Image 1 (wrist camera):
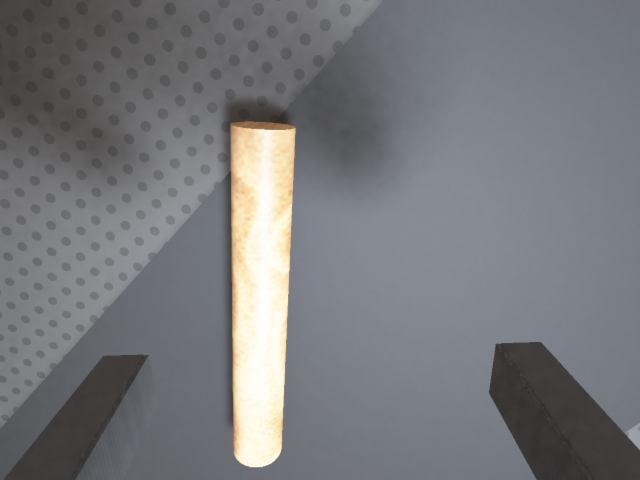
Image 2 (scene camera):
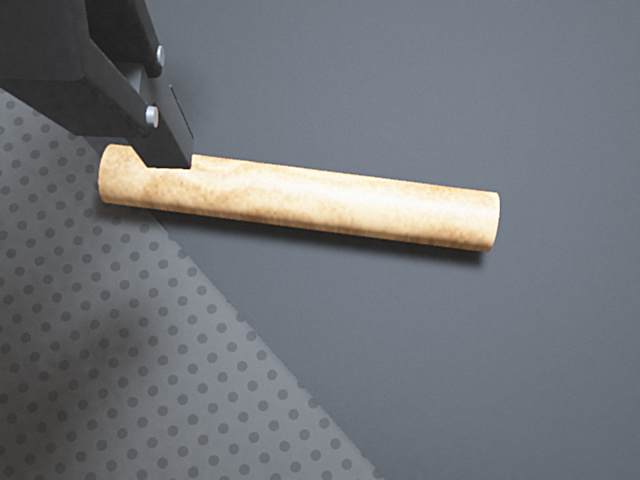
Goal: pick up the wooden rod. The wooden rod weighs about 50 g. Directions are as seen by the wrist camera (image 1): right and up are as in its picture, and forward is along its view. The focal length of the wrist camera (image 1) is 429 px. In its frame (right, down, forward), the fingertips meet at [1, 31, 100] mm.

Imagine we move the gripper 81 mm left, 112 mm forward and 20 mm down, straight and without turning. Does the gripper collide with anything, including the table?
Yes

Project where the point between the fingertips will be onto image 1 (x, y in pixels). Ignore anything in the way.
[158, 344]
